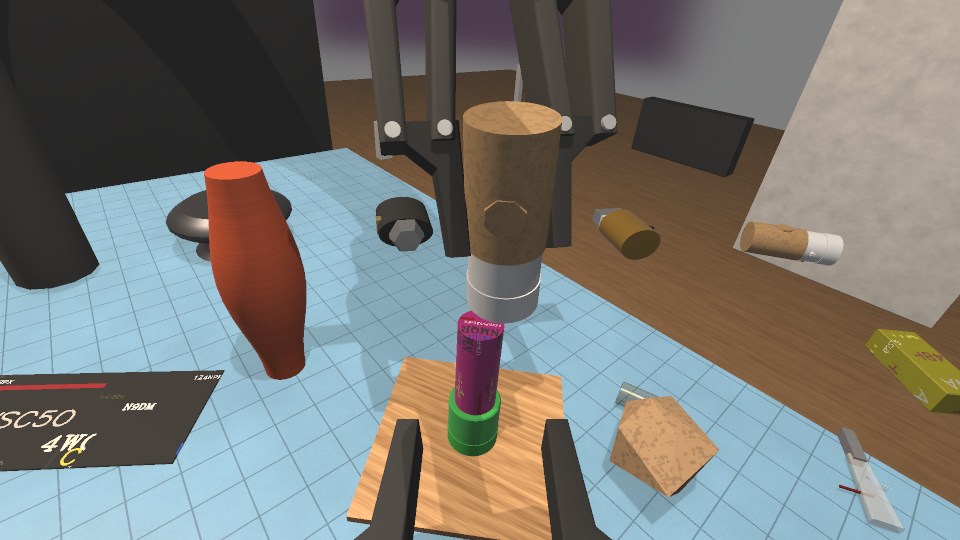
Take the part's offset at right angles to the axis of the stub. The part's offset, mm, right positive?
7.2 mm

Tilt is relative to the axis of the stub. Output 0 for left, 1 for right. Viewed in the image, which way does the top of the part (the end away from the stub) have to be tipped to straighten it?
1

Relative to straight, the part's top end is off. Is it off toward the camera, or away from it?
toward

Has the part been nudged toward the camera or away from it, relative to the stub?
Away from it
